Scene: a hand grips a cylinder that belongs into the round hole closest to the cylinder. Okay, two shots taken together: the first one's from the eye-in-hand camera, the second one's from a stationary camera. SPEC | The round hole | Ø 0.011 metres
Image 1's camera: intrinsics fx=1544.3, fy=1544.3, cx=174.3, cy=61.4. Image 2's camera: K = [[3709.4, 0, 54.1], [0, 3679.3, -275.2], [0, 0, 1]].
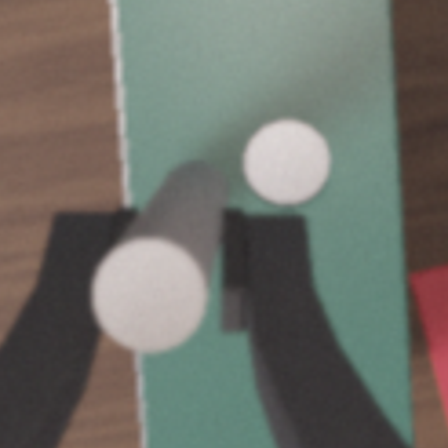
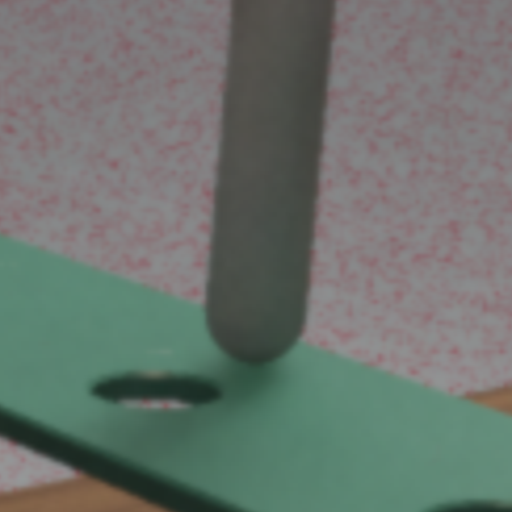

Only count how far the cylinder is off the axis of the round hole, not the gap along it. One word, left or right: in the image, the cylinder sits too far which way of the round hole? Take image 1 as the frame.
left
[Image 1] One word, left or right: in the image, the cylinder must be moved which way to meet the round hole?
right
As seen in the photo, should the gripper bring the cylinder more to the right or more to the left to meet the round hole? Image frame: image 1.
It should bring it more to the right.
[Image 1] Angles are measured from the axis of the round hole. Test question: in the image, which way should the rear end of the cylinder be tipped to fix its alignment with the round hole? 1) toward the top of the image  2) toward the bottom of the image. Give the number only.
2
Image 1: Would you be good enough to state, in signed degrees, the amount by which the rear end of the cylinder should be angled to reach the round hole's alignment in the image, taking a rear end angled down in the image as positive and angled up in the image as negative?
+4°
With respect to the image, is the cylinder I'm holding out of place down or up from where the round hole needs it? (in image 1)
down
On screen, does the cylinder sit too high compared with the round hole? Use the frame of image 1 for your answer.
No
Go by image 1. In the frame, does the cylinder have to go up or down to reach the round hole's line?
It has to go up in the frame.
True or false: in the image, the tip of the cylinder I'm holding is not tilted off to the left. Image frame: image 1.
True
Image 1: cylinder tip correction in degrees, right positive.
-2
